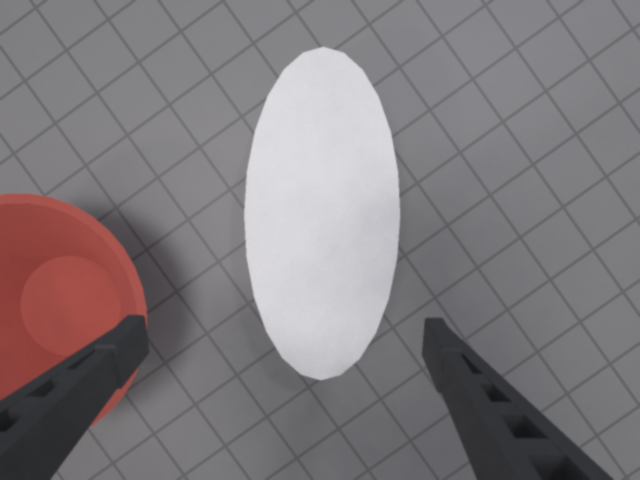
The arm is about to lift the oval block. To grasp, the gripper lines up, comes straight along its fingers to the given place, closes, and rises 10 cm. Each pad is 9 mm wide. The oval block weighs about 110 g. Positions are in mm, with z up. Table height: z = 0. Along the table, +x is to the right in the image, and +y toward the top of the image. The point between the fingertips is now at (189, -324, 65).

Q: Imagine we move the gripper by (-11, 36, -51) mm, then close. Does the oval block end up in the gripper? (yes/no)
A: no
